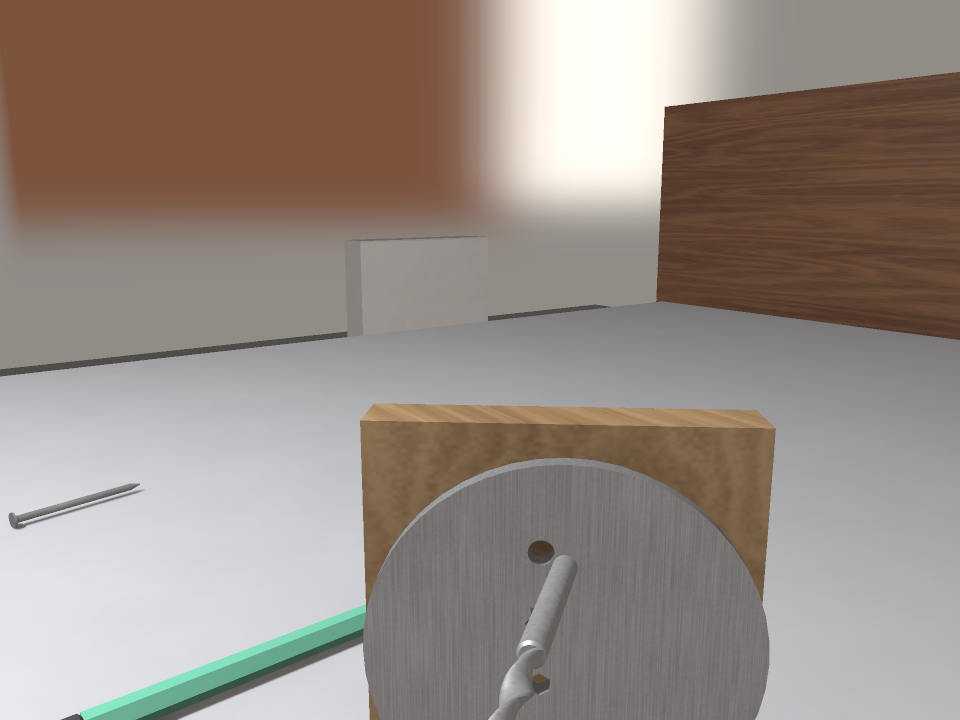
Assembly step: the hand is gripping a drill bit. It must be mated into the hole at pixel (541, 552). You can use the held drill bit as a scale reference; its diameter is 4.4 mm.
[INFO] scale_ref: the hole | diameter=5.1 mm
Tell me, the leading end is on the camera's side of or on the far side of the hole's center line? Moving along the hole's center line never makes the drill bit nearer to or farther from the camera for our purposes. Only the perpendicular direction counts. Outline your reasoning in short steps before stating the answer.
Leading end at x=565, y=565, hole at x=541, y=552
Gap along the axis ≈ 10.1 mm
Pushed straight in, it lands at x=563, y=541
Its miss has a component of 11.0 px towards the camera
Scale that way ≈ 4.98 px/mm
Offset = 11.0 / 4.98 = 2.2 mm
Answer: Camera's side
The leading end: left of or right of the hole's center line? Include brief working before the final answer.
Leading end at x=565, y=565, hole at x=541, y=552
Gap along the axis ≈ 10.1 mm
Pushed straight in, it lands at x=563, y=541
Its miss has a component of 23.3 px right
Scale that way ≈ 5.35 px/mm
Offset = 23.3 / 5.35 = 4.4 mm
Answer: Right
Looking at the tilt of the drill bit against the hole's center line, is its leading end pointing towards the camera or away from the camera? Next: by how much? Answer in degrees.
Away, 1°
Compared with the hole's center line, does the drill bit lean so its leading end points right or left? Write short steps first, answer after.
Leading end at x=565, y=565
30 mm back along its center line: x=530, y=658
If it were straight, that would be at x=573, y=664
The difference has a component of 42.9 px left
At about 7.26 px/mm, that's 42.9 / 7.26 = 5.9 mm
Its back end leans asin(5.9 / 30) = 11° that way, so its leading end points right
Answer: Right
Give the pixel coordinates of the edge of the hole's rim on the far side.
x=541, y=565
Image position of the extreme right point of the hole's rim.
x=554, y=552
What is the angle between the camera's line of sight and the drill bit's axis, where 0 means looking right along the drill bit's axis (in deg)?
27°
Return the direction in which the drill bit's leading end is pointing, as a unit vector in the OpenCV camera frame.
[0.27, -0.18, 0.95]
